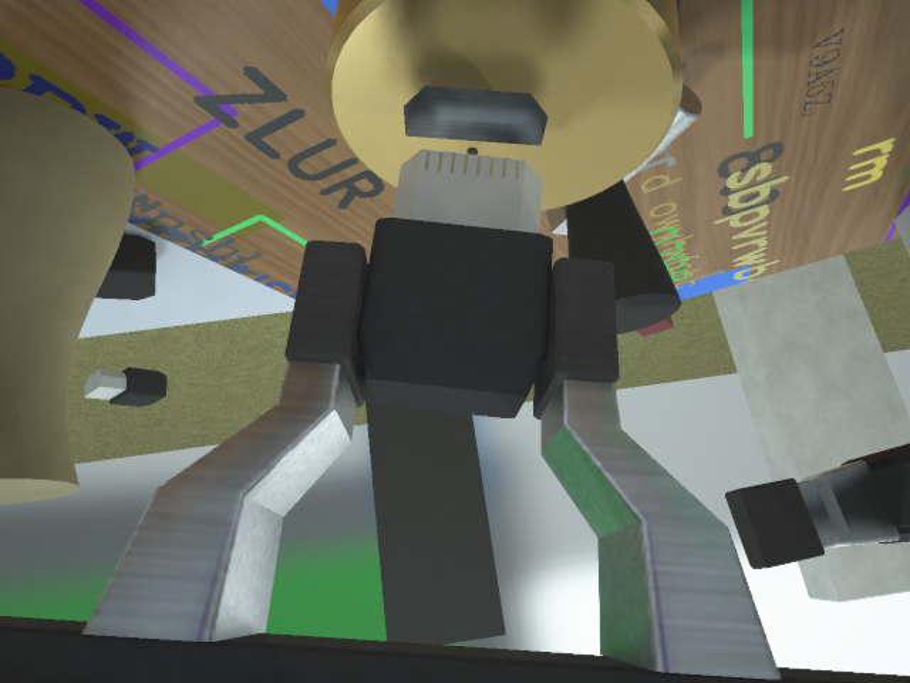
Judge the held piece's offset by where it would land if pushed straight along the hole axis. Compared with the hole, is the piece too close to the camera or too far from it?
Too far

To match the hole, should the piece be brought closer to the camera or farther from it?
Closer

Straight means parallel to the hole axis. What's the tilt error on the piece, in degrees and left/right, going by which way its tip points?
2° right
